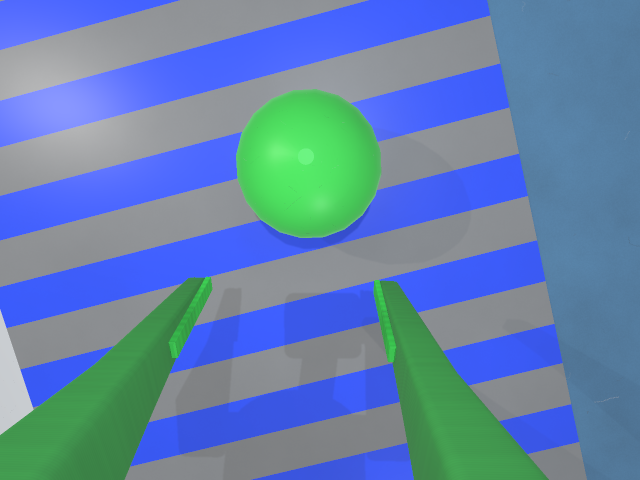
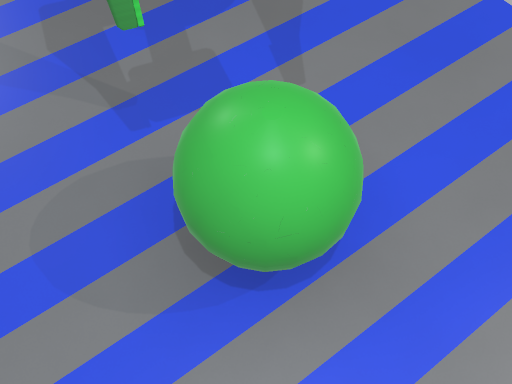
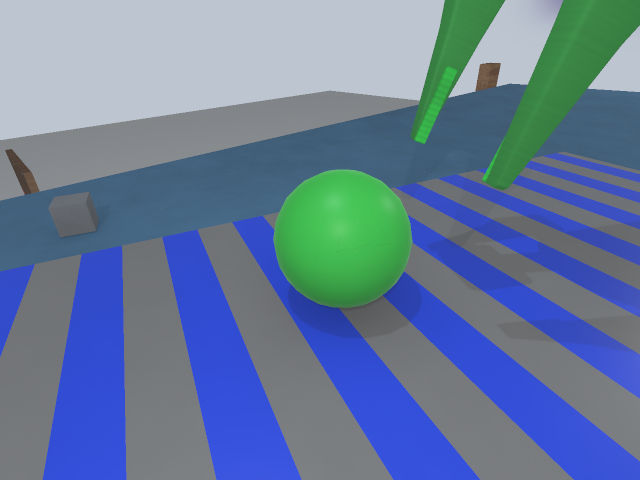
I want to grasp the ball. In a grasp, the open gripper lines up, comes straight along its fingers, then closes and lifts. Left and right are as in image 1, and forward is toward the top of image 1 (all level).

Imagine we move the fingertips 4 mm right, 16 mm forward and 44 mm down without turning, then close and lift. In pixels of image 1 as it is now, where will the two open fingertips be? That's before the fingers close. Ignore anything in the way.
[246, 232] and [370, 235]

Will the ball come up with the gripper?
No.

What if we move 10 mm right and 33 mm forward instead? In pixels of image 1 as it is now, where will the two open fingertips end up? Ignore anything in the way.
[236, 195] and [401, 198]

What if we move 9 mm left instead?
[189, 282] and [351, 285]

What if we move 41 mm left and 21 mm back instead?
[109, 336] and [268, 340]
